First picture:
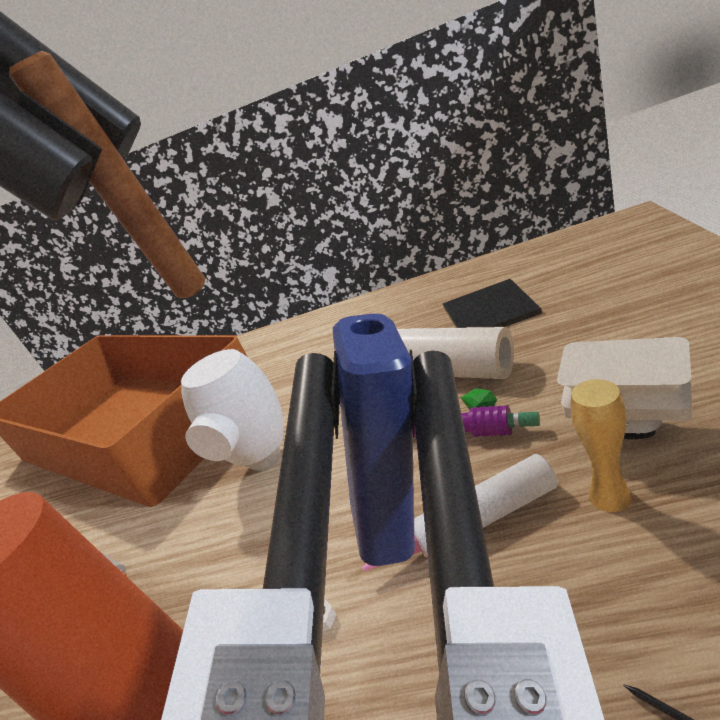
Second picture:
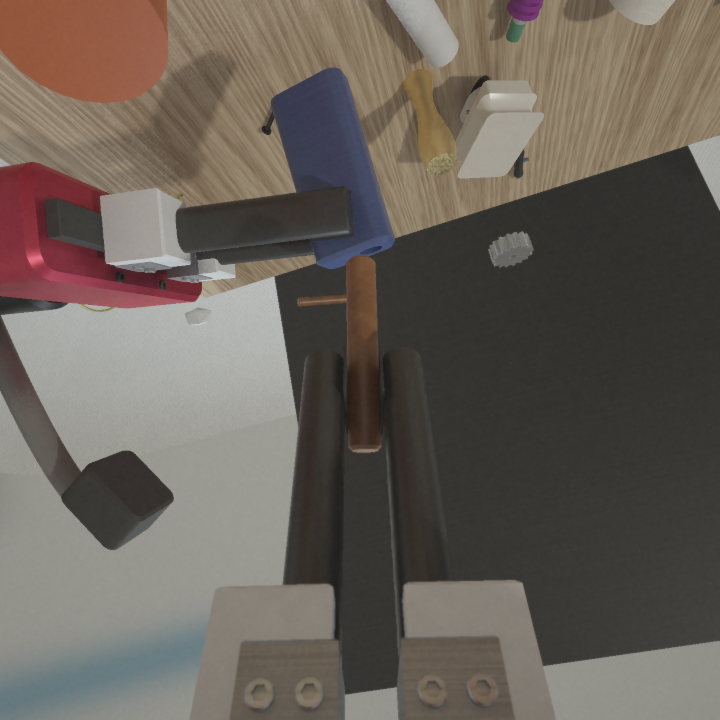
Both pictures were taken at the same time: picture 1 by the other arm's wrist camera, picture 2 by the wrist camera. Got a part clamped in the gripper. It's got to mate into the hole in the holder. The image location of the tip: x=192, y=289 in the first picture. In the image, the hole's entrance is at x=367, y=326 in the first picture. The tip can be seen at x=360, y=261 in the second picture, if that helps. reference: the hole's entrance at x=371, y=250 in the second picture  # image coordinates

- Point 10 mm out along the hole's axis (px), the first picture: x=365, y=295
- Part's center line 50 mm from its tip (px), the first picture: x=71, y=121
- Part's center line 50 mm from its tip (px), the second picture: x=364, y=405
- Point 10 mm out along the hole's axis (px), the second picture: x=377, y=272
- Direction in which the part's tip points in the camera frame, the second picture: [-0.02, -0.95, 0.31]
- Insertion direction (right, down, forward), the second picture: [-0.28, -0.96, 0.05]
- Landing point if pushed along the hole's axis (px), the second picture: x=348, y=219
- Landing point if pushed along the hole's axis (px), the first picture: x=203, y=334
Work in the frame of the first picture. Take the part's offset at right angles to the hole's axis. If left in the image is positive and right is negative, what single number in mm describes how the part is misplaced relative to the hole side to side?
+49.2 mm
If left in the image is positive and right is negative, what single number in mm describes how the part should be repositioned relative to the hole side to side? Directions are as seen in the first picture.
-49.2 mm
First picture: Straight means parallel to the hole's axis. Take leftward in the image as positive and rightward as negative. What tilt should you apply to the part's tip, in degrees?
20°
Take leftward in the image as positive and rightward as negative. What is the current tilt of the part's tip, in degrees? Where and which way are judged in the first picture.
-20°
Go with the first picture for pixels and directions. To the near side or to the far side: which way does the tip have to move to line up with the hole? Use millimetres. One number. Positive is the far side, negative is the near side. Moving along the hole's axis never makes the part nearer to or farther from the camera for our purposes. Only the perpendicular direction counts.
-10.8
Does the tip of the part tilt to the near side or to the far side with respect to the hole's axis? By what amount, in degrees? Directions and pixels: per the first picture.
Far side, 8°
